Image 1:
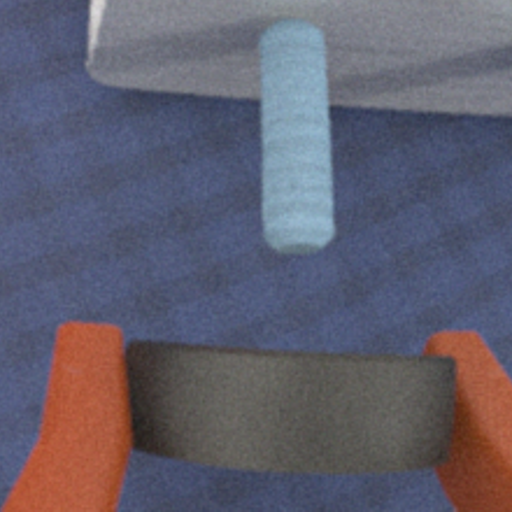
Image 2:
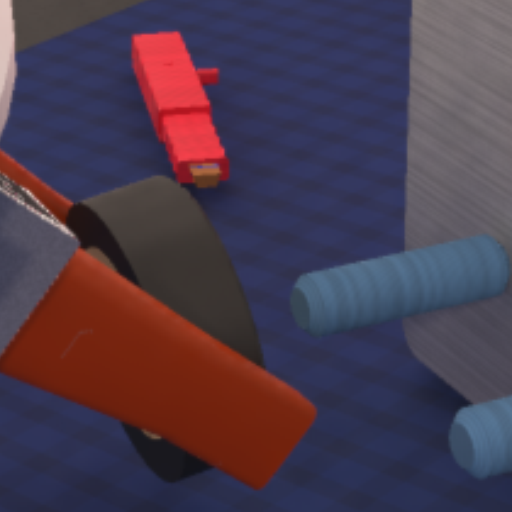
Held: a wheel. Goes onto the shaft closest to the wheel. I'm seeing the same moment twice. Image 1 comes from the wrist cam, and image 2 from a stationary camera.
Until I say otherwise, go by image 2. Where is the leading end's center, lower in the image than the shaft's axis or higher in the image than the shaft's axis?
Higher
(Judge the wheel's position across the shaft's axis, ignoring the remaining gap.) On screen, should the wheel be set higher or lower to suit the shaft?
lower
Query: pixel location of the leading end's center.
[207, 313]
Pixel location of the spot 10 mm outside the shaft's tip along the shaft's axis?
[237, 322]
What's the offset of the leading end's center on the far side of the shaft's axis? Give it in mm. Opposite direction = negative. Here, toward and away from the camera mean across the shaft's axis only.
+0.5
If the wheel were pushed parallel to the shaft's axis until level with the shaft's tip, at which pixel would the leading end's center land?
[295, 293]
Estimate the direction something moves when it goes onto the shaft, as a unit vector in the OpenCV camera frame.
[0.93, -0.21, 0.30]
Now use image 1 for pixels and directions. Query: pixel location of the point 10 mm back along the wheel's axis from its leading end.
[284, 428]
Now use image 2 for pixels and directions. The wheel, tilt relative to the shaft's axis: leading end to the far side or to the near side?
Near side
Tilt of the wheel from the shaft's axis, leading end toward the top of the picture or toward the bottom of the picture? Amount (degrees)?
Up, 6.5 degrees
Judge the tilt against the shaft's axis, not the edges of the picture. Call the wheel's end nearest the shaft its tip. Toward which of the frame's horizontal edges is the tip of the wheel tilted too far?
Toward the top edge
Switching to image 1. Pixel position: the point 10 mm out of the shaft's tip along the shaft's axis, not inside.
[299, 323]
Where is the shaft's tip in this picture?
[298, 248]
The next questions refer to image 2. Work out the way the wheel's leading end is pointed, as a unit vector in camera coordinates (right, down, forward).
[0.93, -0.32, 0.19]
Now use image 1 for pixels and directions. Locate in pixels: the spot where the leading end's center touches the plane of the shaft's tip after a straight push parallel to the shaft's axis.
[291, 245]
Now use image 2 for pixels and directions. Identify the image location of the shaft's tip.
[300, 308]
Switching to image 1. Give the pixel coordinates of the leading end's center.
[292, 350]
